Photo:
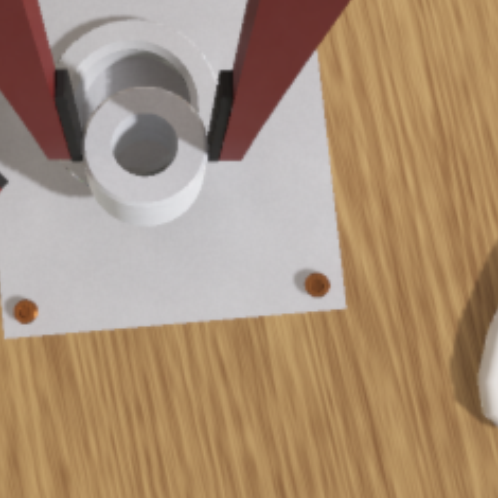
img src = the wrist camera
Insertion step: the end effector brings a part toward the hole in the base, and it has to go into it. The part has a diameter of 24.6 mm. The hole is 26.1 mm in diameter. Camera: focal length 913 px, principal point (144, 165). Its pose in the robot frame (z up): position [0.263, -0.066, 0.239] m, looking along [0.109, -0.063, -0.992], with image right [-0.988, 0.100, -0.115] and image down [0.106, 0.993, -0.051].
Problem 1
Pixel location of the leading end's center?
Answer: (145, 169)
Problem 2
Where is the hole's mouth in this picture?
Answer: (130, 107)
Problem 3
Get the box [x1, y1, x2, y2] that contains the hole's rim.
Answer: [71, 47, 190, 167]
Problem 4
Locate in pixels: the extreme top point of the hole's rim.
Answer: (130, 47)
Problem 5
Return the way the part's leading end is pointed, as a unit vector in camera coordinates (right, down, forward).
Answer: [0.01, 0.29, 0.96]
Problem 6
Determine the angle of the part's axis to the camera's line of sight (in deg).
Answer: 16.4 degrees
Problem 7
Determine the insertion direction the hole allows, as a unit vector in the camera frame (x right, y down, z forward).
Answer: [0.11, 0.05, 0.99]
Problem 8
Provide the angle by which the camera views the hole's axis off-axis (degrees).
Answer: 9.9 degrees
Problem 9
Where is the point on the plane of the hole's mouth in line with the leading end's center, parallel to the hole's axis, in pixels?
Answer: (147, 170)
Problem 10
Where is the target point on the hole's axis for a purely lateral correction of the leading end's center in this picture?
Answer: (127, 104)
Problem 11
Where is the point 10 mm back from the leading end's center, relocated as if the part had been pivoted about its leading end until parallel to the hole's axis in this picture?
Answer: (139, 166)
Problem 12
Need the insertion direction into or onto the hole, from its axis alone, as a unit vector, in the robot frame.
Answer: [0.00, 0.00, -1.00]
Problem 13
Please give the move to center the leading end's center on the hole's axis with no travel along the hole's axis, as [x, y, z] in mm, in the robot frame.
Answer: [2.3, -14.0, 0.0]
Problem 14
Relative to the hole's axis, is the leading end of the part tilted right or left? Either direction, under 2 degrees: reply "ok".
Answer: Left
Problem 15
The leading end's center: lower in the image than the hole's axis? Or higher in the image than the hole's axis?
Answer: Lower
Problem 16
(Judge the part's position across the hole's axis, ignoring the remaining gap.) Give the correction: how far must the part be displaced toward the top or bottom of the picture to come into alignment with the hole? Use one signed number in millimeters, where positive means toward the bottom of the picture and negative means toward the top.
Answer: -13.7 mm
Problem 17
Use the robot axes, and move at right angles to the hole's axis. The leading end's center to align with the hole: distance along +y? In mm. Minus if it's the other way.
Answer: -14.0
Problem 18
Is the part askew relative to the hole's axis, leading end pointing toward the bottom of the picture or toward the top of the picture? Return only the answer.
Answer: Down
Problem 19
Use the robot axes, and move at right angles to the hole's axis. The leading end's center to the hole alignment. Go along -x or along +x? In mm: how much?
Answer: +x, 2.3 mm
